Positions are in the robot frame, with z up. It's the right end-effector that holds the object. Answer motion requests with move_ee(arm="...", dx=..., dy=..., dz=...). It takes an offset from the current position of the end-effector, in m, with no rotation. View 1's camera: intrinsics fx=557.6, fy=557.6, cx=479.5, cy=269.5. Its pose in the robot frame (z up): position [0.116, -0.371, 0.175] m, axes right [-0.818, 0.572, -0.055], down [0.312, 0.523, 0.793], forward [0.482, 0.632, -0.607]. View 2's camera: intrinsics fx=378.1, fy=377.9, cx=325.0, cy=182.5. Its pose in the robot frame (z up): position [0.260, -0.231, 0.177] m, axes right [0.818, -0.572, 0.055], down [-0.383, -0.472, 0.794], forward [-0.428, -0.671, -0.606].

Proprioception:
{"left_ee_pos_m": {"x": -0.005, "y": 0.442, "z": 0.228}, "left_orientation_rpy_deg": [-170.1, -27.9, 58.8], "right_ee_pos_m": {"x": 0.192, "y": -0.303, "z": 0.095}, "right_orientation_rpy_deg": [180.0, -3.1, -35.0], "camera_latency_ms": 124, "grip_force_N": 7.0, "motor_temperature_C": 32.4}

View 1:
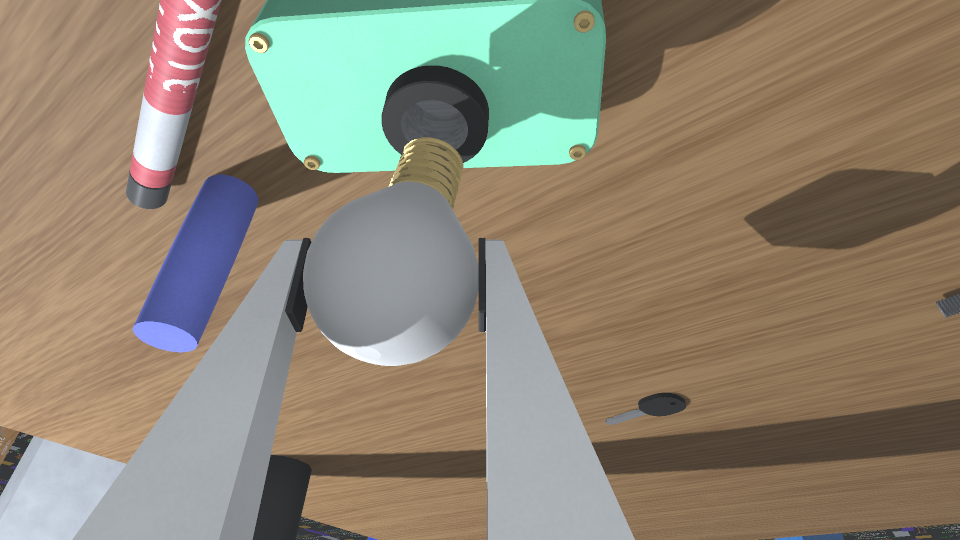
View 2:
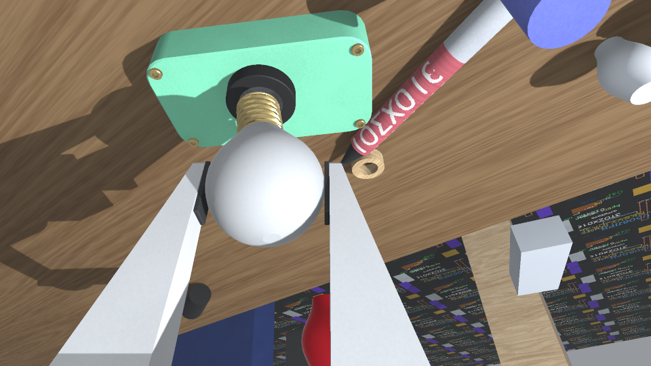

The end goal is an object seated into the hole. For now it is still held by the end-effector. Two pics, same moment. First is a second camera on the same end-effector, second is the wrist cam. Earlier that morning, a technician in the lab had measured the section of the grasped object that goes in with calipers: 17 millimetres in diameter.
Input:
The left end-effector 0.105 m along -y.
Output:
move_ee(arm="left", dx=0.000, dy=-0.105, dz=0.000)
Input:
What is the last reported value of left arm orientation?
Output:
[-170.1, -27.9, 58.8]
